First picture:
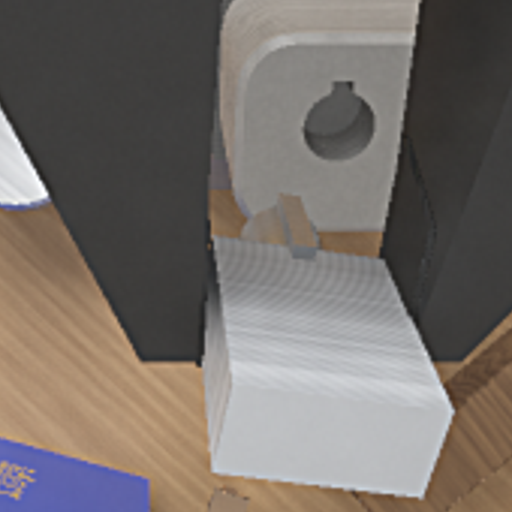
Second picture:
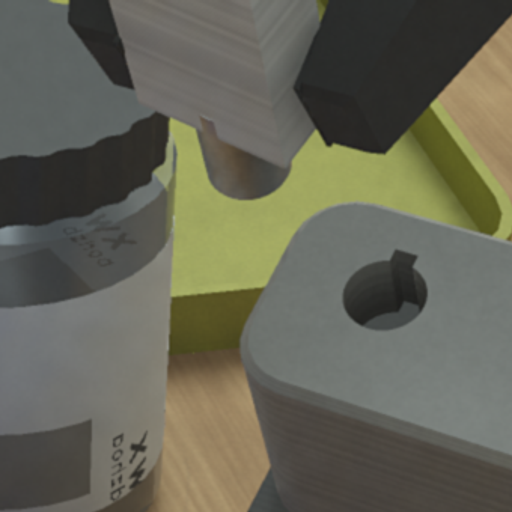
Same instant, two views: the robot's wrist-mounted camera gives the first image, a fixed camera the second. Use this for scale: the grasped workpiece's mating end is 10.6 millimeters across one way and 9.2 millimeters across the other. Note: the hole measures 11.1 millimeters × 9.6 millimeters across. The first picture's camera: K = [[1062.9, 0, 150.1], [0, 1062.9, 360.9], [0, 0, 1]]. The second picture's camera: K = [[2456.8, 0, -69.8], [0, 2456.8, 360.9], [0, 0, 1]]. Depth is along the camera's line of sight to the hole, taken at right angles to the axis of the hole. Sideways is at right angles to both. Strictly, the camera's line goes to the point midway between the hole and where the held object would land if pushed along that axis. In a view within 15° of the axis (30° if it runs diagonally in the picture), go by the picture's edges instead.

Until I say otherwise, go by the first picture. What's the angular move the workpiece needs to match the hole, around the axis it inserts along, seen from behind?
9 degrees counterclockwise
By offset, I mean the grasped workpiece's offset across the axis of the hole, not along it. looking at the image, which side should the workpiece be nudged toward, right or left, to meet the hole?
right
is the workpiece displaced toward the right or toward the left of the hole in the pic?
toward the left
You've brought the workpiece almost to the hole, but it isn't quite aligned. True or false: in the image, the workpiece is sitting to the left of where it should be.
True
